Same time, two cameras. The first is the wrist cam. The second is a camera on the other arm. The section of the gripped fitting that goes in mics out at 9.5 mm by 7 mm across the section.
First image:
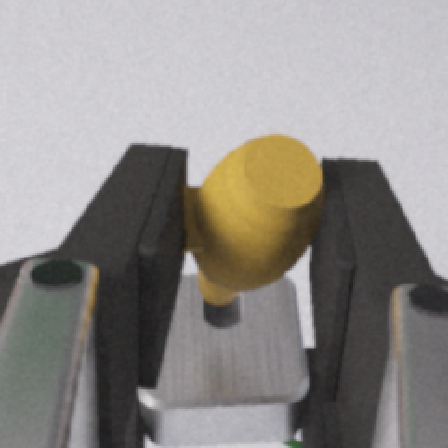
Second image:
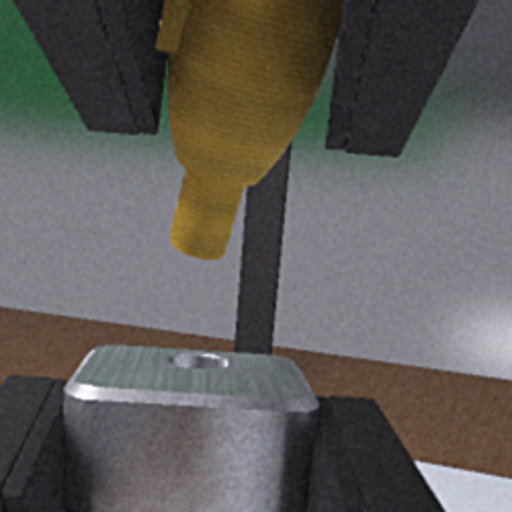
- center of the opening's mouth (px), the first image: (222, 306)
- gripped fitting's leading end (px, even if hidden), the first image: (217, 279)
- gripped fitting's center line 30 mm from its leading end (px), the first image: (264, 201)
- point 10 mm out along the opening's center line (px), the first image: (222, 273)
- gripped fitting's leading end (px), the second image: (196, 244)
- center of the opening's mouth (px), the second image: (197, 360)
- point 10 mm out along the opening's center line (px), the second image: (202, 285)
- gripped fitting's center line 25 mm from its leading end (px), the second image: (257, 19)
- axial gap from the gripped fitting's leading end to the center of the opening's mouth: 15.5 mm
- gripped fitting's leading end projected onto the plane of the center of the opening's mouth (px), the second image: (189, 368)
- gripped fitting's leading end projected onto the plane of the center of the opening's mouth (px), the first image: (218, 330)
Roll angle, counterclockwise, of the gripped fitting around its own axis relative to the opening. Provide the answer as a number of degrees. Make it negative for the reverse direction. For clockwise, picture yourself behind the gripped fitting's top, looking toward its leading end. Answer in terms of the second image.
4
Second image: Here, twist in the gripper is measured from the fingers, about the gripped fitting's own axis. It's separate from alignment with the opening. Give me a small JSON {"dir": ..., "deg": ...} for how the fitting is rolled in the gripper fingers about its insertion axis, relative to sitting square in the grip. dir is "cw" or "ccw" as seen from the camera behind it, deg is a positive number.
{"dir": "ccw", "deg": 9}
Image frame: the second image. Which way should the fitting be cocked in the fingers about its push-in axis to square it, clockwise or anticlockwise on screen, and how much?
clockwise, 9°
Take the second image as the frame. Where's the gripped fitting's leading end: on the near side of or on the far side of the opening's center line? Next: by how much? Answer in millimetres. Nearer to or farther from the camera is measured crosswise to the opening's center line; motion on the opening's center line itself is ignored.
near side, 5.5 mm
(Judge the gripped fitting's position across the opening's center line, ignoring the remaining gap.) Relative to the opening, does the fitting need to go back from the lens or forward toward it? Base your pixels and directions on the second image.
Back from the lens, 5.5 mm.
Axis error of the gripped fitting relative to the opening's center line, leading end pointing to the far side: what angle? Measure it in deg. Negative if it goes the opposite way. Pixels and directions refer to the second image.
18
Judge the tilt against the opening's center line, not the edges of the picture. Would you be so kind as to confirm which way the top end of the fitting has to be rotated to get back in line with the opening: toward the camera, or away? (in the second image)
Away
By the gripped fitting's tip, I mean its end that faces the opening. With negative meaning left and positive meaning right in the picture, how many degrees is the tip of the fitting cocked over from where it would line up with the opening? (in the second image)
-11°
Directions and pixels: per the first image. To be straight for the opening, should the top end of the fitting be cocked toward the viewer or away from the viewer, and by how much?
Away from the viewer, 17°
